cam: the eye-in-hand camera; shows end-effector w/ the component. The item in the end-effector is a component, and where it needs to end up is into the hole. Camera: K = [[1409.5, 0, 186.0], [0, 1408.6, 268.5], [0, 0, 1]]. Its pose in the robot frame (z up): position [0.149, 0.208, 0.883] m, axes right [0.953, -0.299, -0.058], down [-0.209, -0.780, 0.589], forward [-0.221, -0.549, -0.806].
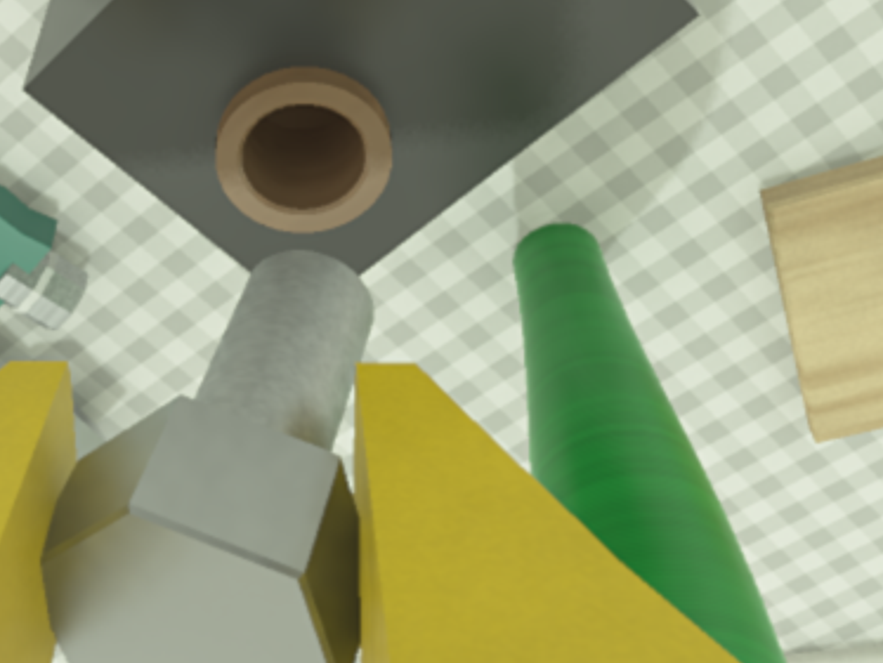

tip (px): [308, 305]
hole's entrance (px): [303, 160]
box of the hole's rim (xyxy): [241, 106, 365, 211]
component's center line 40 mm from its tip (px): [200, 584]
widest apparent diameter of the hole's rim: 124 px
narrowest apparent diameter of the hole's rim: 105 px
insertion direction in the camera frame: [0.06, -0.59, 0.81]
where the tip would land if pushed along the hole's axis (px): [306, 183]
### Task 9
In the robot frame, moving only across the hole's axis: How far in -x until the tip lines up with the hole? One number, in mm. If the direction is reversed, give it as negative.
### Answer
-0.5
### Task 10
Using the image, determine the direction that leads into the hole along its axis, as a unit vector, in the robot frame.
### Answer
[0.00, 0.00, -1.00]
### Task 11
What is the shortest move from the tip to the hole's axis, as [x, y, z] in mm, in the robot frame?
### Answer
[0.5, 3.2, 0.0]
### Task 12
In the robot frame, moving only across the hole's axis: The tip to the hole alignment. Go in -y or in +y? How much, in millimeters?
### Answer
+y, 3.2 mm
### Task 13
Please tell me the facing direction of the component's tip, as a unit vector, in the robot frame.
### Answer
[0.23, -0.07, -0.97]
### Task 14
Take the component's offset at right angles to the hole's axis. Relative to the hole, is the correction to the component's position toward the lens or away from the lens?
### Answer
Toward the lens
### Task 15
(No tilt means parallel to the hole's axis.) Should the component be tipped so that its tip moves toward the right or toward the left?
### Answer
Its tip should move toward the left.
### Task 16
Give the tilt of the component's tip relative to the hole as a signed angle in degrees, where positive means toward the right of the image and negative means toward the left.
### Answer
+14°
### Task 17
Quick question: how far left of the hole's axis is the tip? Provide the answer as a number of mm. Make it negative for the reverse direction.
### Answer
-0.3
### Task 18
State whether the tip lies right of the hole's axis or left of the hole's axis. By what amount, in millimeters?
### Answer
right, 0.3 mm
